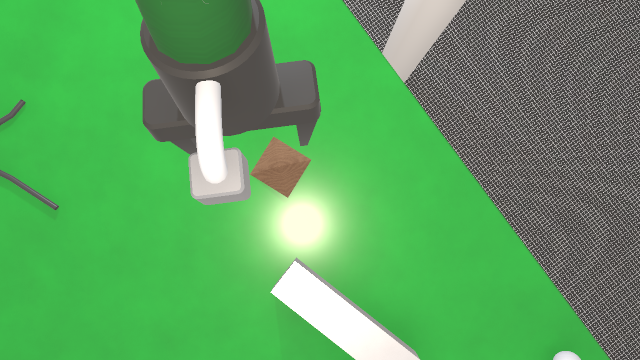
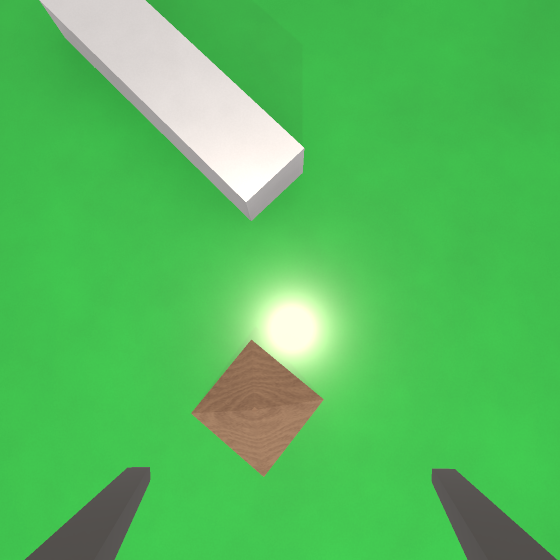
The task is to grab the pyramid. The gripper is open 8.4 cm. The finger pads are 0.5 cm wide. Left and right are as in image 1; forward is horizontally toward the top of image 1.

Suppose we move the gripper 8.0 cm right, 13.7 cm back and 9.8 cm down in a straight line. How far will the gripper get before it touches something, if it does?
About 15.2 cm
